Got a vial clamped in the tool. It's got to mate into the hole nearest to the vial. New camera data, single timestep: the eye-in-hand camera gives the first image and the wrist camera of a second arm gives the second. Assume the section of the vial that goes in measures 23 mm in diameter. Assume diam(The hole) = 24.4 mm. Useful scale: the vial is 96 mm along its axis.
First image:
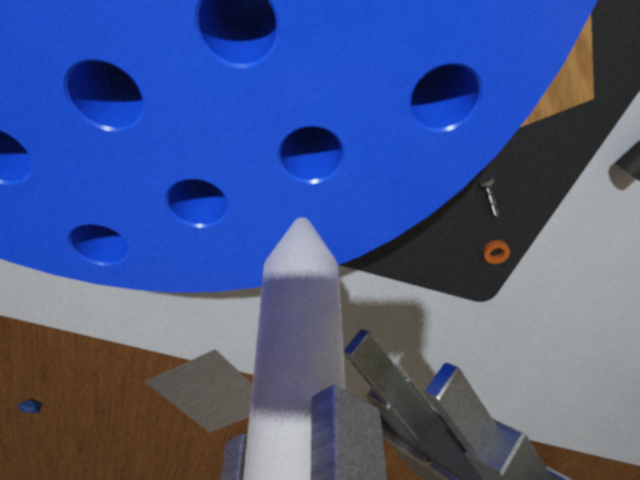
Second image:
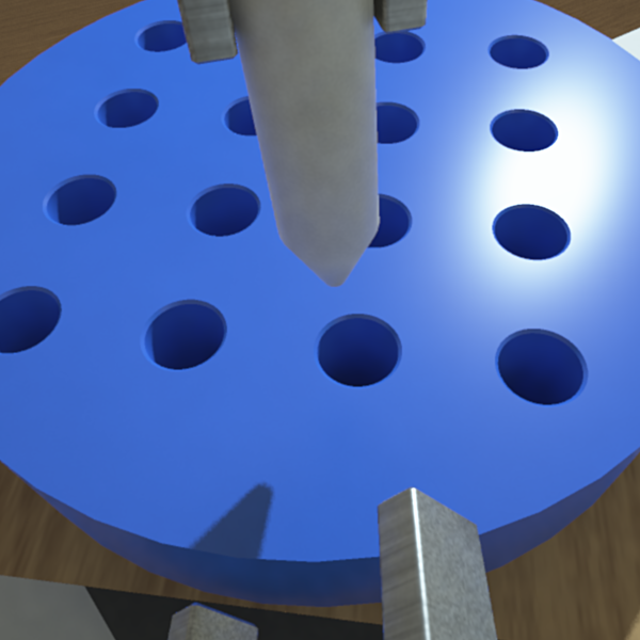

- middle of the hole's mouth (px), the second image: (357, 349)
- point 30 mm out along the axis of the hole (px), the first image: (314, 205)

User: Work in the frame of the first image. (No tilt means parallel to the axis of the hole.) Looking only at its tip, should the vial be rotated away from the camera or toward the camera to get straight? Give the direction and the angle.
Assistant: Away from the camera, 2°
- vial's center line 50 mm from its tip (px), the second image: (315, 113)
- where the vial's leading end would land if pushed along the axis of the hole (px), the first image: (300, 164)
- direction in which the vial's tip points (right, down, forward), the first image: [-0.01, -0.72, 0.70]

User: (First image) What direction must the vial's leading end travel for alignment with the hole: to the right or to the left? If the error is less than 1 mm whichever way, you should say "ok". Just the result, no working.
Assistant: right

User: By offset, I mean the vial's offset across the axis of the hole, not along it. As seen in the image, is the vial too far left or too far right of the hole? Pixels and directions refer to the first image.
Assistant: Too far left
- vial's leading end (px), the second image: (334, 278)

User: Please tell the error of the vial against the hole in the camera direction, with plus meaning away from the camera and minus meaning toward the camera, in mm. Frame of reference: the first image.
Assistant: +3.8 mm

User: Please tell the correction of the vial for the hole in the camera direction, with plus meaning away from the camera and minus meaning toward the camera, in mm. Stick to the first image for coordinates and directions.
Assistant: -3.8 mm

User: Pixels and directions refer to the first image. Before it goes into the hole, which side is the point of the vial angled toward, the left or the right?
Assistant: It's angled toward the right.
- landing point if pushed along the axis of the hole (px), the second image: (338, 352)
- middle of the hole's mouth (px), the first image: (311, 156)
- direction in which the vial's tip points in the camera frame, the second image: [0.07, 0.58, 0.81]
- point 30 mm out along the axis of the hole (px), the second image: (357, 287)
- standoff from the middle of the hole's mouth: 35.1 mm
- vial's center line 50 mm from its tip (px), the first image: (299, 356)
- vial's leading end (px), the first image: (302, 223)

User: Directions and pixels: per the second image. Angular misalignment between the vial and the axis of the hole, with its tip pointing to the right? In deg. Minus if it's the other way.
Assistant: 2
